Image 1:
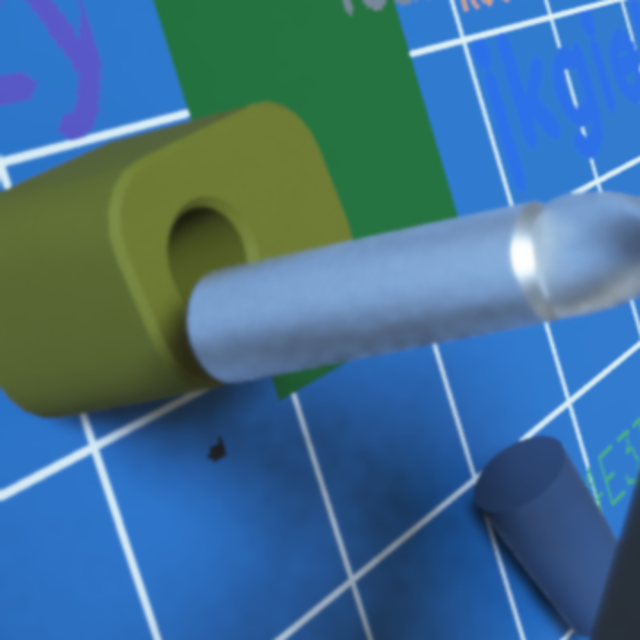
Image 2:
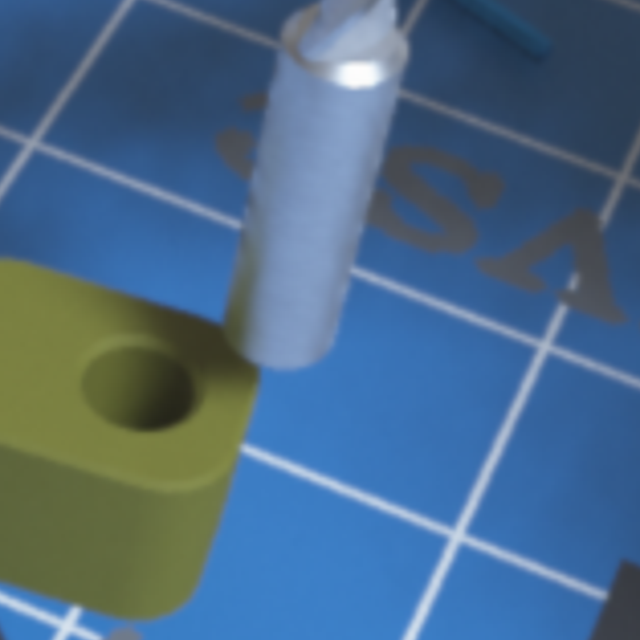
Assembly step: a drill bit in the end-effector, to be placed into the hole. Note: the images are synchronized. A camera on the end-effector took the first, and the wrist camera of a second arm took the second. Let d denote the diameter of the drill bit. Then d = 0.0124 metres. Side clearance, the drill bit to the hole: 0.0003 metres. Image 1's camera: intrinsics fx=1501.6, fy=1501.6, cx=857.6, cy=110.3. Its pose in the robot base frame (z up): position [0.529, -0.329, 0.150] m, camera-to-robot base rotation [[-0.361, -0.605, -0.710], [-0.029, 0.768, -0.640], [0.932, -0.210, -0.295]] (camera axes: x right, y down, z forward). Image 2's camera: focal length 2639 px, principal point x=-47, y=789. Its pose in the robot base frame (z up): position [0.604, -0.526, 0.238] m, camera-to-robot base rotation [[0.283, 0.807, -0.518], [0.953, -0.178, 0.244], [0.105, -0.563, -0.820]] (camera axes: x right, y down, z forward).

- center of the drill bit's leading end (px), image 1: x=219, y=327
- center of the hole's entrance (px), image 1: x=215, y=258
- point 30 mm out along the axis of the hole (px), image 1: x=432, y=209
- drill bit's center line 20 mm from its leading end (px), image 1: x=378, y=294
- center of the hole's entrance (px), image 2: x=140, y=382
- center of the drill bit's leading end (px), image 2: x=276, y=336
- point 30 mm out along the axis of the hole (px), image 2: x=187, y=180
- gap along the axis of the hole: 8 mm
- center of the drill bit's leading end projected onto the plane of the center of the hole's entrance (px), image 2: x=260, y=389
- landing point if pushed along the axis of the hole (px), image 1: x=156, y=340

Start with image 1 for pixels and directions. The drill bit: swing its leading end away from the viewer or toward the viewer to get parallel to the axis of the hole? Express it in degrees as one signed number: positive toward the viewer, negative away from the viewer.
-2

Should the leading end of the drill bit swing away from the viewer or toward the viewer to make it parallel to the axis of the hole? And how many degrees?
away, 2 deg

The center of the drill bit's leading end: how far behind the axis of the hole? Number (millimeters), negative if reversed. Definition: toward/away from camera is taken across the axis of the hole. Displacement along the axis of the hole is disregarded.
-11

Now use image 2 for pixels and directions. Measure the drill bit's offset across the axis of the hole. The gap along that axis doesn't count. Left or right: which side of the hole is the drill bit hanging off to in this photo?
right

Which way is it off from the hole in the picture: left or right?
Right
